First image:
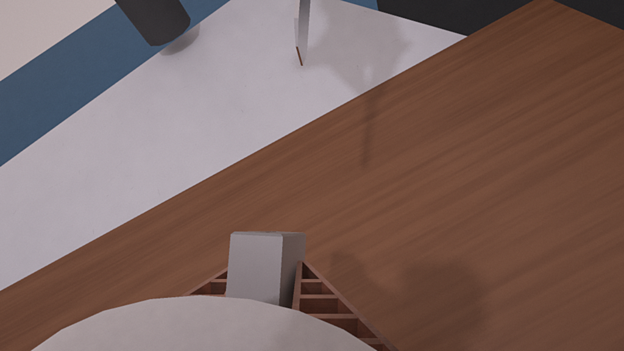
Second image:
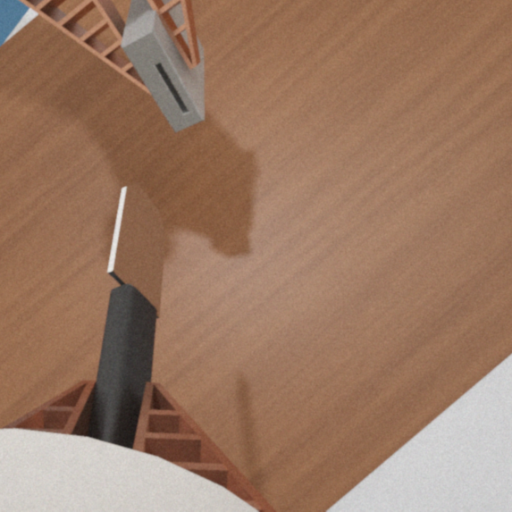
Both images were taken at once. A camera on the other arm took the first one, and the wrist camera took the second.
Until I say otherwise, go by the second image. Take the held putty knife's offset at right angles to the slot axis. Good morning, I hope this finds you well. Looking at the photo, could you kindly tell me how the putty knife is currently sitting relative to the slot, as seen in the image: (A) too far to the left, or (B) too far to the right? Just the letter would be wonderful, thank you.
A

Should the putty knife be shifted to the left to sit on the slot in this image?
No

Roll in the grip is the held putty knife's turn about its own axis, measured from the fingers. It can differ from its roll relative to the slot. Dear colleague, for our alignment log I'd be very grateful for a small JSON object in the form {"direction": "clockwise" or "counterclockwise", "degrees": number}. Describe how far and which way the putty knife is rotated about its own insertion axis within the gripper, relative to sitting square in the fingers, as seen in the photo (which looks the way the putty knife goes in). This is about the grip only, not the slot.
{"direction": "counterclockwise", "degrees": 30}

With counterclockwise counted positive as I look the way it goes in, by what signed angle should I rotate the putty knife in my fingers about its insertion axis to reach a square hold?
-30°

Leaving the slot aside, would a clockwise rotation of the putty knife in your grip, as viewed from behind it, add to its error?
No

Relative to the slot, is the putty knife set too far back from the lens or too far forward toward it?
Too far back from the lens, 3 mm.
